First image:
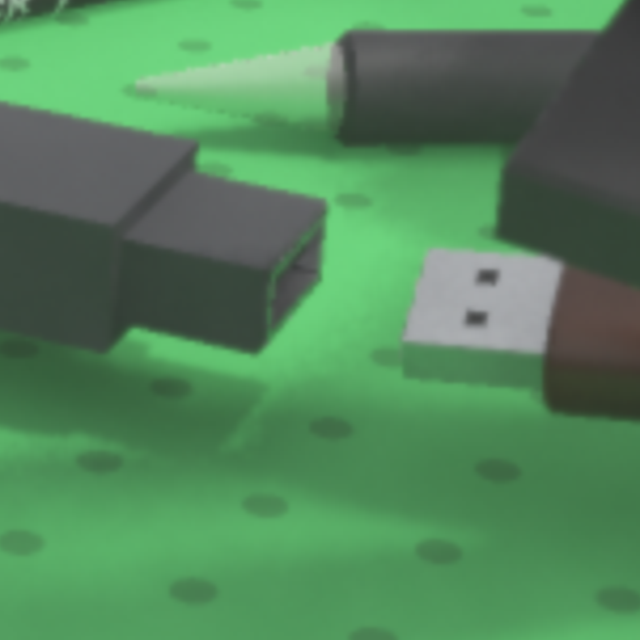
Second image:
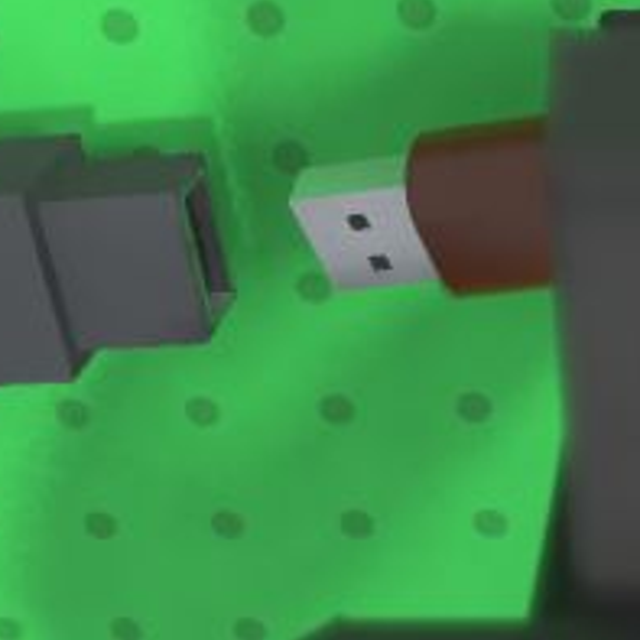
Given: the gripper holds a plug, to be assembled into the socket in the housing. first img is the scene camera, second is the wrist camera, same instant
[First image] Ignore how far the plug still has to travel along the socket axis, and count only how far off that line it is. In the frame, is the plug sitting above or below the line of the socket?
Below
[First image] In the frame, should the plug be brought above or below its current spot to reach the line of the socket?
Above
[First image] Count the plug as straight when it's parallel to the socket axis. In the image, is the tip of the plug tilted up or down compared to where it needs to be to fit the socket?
down
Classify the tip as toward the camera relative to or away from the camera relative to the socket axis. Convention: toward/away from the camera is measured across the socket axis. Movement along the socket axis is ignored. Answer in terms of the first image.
Away
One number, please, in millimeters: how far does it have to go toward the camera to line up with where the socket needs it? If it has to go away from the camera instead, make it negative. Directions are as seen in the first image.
+0.7 mm
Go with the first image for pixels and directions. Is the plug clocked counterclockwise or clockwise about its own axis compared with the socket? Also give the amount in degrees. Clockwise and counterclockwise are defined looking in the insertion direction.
Counterclockwise, 16°
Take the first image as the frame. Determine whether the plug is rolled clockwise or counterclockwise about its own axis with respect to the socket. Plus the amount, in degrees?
Counterclockwise, 16°
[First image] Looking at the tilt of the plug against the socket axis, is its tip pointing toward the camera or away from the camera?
Toward
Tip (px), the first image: (414, 312)
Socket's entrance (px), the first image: (296, 277)
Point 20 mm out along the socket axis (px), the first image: (525, 326)
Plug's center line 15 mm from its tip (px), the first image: (595, 327)
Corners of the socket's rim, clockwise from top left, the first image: (322, 222), (318, 274), (268, 333), (273, 279)
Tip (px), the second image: (318, 231)
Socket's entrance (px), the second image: (207, 246)
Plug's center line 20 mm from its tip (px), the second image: (522, 205)
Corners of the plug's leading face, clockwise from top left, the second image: (300, 167), (348, 257), (336, 293), (286, 203)
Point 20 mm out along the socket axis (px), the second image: (416, 233)
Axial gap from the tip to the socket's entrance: 10.5 mm
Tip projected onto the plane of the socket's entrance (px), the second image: (211, 238)
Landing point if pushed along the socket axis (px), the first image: (296, 286)
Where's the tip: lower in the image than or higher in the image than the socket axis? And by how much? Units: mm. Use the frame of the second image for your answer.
Higher, 0.7 mm
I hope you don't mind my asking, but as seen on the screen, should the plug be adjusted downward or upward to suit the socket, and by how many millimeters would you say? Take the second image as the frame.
Downward, 0.7 mm
